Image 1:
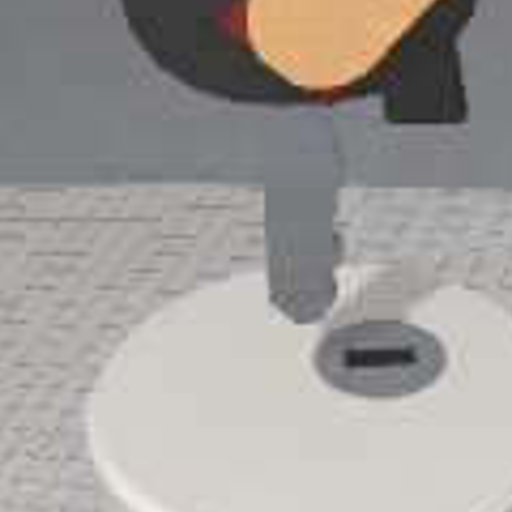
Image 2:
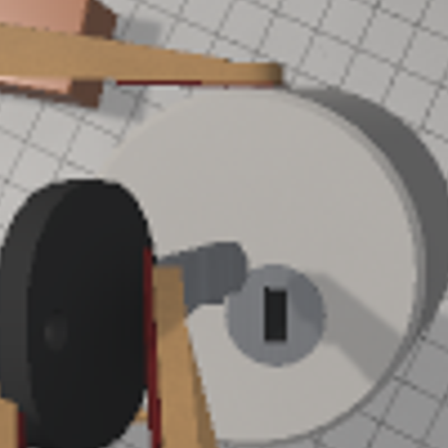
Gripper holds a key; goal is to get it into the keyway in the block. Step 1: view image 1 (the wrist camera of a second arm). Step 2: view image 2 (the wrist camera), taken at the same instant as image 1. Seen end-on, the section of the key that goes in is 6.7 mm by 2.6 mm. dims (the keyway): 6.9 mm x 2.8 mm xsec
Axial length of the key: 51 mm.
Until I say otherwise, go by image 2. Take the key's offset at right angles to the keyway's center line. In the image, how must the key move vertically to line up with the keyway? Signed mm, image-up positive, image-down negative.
-6.8 mm
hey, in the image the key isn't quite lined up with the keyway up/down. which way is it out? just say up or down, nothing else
up
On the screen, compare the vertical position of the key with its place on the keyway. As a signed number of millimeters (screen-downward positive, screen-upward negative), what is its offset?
-6.8 mm
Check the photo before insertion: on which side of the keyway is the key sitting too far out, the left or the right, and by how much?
The left, 3.0 mm
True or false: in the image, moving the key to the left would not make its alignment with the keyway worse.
False
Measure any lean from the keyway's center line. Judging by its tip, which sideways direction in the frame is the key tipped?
Right
